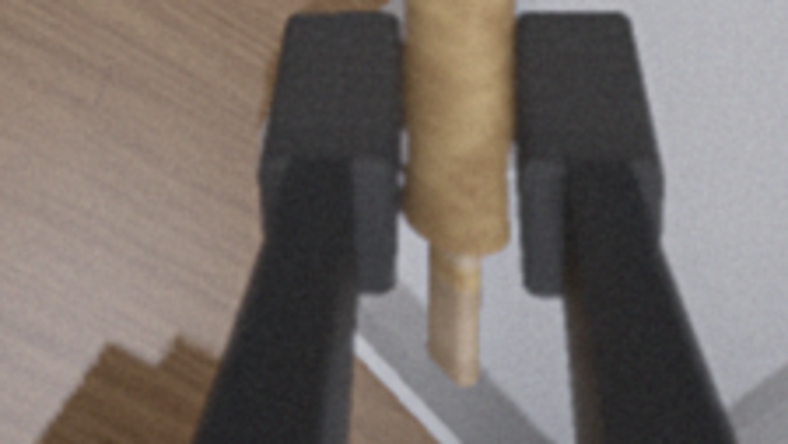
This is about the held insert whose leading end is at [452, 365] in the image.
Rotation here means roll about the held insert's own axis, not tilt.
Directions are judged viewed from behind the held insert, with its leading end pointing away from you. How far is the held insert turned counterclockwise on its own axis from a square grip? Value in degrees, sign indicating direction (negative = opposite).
32
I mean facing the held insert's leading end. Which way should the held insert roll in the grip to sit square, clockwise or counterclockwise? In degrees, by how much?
32° counterclockwise
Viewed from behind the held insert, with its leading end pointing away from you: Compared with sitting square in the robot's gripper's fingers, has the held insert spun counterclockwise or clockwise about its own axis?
counterclockwise
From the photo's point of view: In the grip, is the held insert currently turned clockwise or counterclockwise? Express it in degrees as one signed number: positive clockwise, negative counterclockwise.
-32
